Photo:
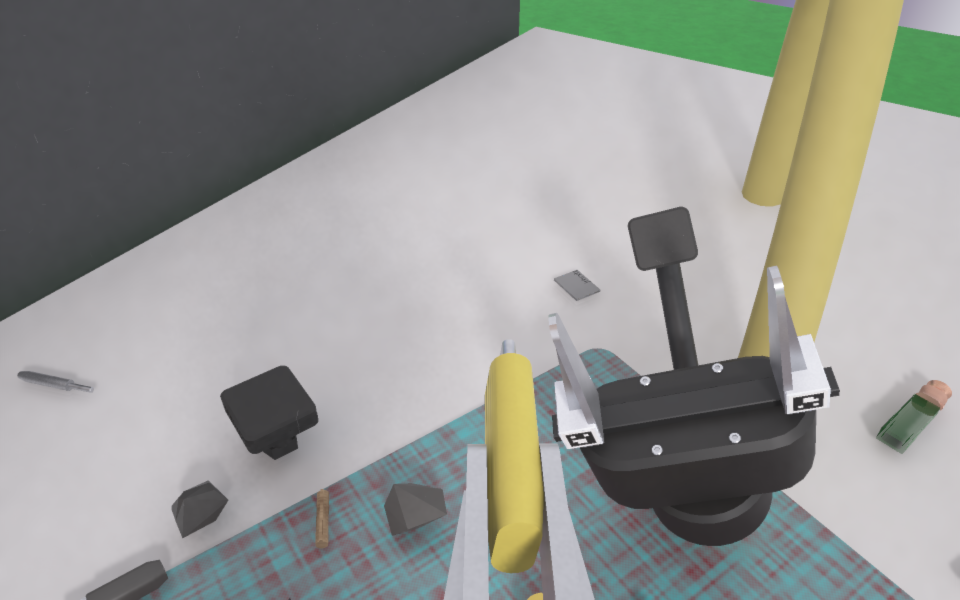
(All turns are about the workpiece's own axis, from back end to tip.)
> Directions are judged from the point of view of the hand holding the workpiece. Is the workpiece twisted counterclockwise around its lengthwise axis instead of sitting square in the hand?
no
